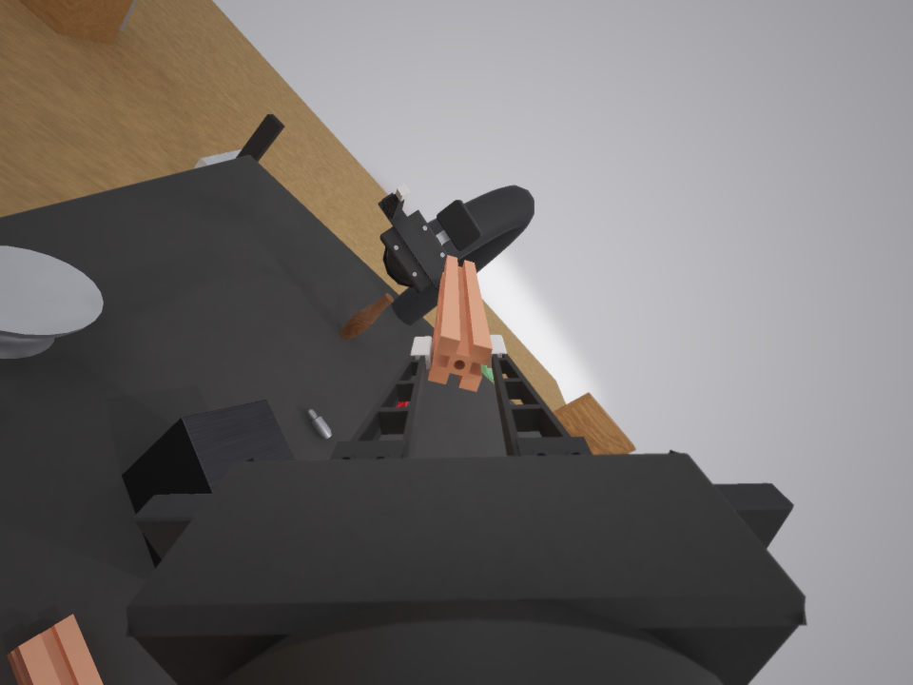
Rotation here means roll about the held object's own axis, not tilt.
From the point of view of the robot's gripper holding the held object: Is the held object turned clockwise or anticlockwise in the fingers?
clockwise
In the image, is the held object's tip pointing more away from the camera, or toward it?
away
